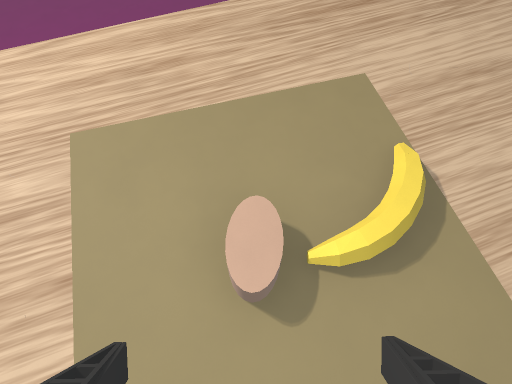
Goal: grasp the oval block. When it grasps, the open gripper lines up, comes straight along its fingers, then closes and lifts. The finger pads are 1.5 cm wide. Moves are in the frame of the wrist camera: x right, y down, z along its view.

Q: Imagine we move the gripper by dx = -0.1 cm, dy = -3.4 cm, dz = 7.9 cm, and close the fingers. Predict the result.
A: The fingers miss it, and close on air.

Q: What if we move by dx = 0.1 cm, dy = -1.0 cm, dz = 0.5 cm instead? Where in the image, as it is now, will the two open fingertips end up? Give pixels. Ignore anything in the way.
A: (134, 328) and (379, 323)
